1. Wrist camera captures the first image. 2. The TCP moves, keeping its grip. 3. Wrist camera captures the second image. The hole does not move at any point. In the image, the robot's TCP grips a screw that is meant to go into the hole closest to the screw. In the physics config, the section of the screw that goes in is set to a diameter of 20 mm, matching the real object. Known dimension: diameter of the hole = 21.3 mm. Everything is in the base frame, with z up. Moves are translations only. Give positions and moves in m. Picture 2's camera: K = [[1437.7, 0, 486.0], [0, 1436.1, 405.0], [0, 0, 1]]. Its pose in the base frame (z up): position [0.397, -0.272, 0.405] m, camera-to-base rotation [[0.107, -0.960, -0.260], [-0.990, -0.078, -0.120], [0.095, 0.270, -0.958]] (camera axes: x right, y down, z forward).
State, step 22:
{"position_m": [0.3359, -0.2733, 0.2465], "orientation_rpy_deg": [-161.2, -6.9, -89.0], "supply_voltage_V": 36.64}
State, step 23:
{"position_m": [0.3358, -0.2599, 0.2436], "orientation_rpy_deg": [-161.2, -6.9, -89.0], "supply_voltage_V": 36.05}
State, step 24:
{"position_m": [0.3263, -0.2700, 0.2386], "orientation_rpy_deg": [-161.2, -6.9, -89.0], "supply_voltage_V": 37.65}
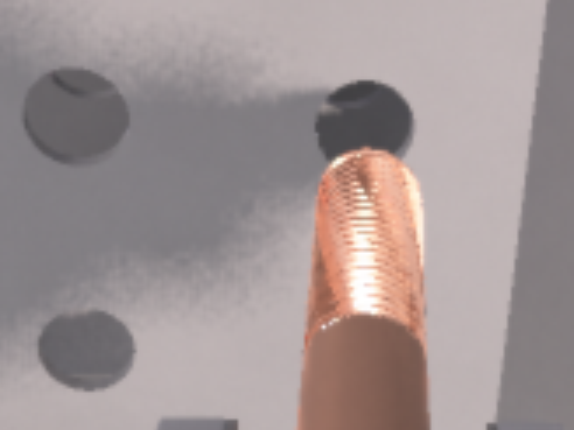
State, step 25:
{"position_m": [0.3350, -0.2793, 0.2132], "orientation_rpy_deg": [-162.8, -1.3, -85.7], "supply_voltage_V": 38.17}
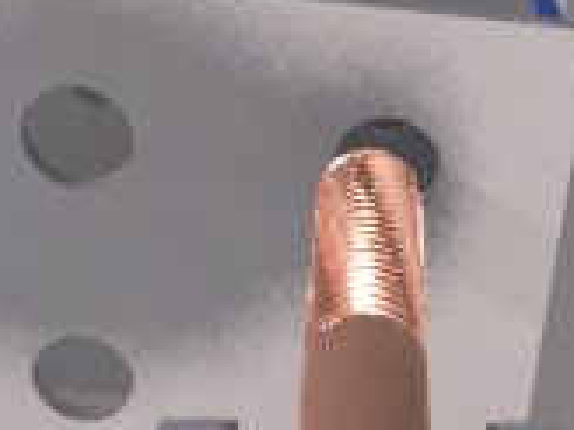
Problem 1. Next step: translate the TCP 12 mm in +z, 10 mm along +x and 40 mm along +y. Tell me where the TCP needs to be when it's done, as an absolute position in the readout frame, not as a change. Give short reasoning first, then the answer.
Now at [0.3350, -0.2793, 0.2132]
Move by [0.0100, 0.0400, 0.0120]
x: 0.3350 + 0.0100 = 0.3450
y: -0.2793 + 0.0400 = -0.2393
z: 0.2132 + 0.0120 = 0.2252
Final answer: [0.3450, -0.2393, 0.2252]
